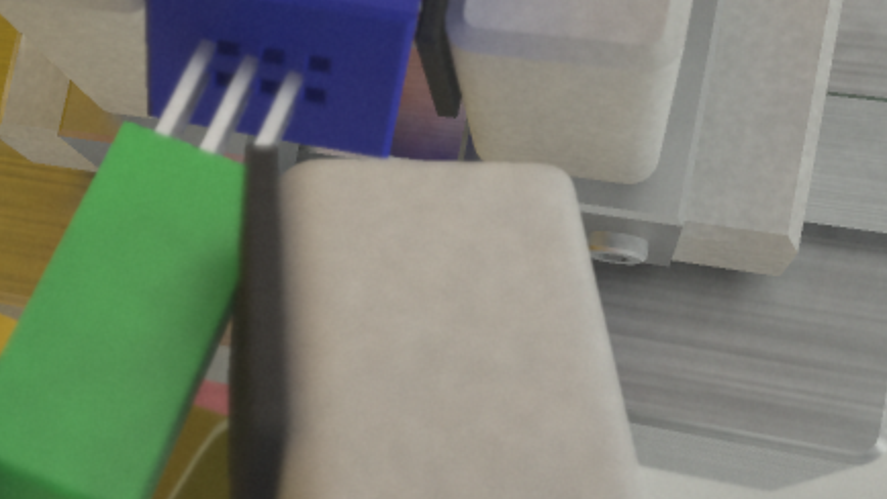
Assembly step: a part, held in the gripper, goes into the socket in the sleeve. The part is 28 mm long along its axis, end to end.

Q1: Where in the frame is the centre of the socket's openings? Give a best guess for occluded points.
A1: (270, 73)

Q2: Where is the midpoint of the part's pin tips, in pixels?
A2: (248, 76)

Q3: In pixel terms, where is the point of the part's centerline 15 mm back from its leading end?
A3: (145, 288)

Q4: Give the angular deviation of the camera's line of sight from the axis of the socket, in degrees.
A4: 49

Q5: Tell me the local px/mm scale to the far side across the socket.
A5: 12.1

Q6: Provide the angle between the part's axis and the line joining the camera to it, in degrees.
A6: 51

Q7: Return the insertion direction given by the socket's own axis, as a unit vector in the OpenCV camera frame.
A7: [0.25, -0.83, 0.50]

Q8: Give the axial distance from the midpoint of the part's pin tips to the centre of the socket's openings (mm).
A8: 1

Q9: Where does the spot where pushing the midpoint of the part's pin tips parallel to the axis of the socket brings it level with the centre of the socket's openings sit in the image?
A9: (250, 68)

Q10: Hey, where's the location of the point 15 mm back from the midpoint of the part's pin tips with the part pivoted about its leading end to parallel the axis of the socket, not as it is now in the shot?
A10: (186, 298)

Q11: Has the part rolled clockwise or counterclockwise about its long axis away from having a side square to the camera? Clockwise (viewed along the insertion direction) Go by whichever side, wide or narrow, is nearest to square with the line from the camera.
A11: counterclockwise

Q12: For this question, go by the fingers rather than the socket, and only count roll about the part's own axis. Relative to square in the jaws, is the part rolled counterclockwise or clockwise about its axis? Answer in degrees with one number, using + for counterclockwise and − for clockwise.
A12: -5

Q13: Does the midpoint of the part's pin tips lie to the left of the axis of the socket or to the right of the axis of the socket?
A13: left

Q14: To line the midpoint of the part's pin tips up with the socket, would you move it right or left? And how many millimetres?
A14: 1 mm right

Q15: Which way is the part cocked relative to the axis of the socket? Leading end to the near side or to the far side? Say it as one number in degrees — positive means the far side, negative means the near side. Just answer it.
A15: -1

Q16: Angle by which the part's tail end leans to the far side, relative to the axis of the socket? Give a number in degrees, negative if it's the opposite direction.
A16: 1

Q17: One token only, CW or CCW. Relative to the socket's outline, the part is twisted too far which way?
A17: CW

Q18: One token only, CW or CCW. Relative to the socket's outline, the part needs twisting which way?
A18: CCW
